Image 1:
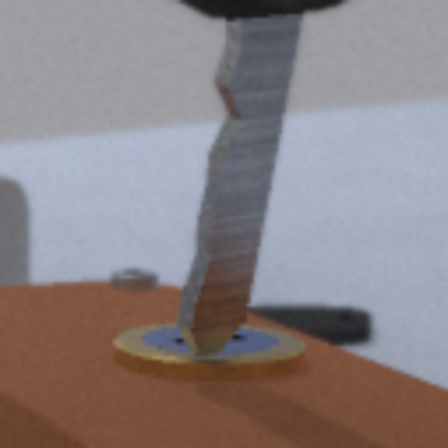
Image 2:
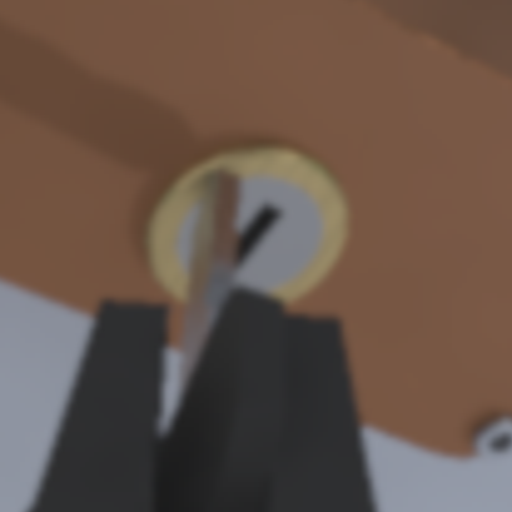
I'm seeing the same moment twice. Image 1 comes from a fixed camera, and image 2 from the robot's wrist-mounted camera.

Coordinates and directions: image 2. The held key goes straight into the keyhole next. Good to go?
Not yet. Tilt the held key's rear end 10 degrees to the right and 12 degrees further from the camera, pivoting on its tip. Roll it 13 degrees clockwise, as seen from its rear end. Shift the held key 1.1 mm to the right and 7.2 mm further from the camera. Then slide it straight in.
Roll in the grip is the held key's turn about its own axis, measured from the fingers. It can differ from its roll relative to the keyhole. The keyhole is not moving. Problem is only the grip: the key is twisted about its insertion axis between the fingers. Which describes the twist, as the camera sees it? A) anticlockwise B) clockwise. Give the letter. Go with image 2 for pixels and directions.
B
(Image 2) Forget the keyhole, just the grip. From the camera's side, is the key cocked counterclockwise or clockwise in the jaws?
clockwise
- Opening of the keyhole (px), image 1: (209, 340)
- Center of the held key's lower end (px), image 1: (203, 350)
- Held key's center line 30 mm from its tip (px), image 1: (258, 44)
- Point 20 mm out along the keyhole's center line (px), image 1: (216, 134)
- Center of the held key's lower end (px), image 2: (219, 185)
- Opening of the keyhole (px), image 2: (250, 237)
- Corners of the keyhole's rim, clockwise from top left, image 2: (264, 201), (284, 211), (236, 272), (216, 263)
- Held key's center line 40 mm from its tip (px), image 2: (201, 443)
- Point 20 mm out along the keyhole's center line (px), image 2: (300, 379)
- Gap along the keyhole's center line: 0.5 mm
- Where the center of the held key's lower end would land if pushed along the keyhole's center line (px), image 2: (218, 182)
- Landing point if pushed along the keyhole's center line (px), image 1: (203, 355)
